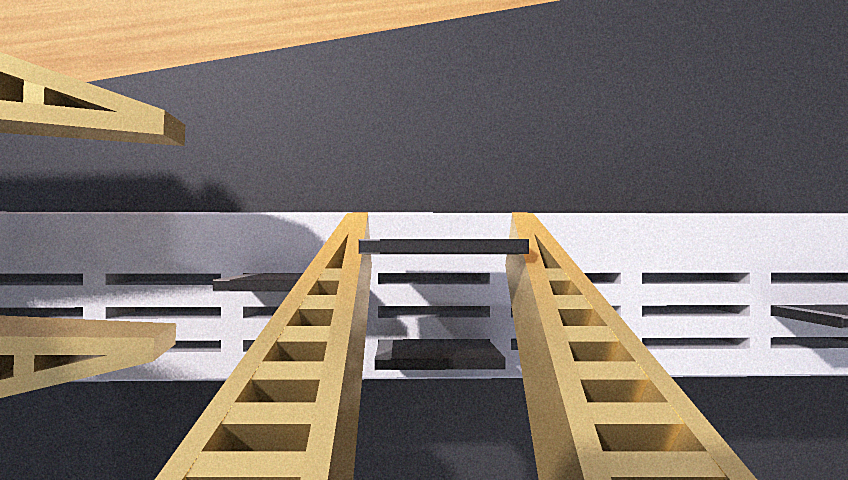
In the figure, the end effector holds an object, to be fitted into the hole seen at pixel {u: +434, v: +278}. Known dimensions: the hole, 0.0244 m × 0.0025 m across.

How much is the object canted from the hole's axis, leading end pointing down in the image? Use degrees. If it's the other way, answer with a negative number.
1
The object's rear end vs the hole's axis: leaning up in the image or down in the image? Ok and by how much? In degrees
up, 1 degree
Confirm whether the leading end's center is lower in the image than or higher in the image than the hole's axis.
higher
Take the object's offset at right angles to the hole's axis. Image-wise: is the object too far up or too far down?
Too far up
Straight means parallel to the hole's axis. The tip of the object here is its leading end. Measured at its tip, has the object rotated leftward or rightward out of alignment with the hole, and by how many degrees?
Rightward, 2°
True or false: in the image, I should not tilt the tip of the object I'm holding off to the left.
False
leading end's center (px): (436, 249)
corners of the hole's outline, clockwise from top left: (378, 273), (489, 272), (489, 284), (378, 284)
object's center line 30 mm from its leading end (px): (443, 246)
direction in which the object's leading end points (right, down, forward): [0.00, 0.02, 1.00]
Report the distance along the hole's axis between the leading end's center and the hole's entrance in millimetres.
Unclear when looking along the axis: roughly 7 to 19 mm. A look from the side would help.
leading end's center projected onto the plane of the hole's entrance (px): (433, 249)
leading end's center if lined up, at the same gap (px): (437, 281)
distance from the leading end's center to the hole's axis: 6.5 mm
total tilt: 2 degrees
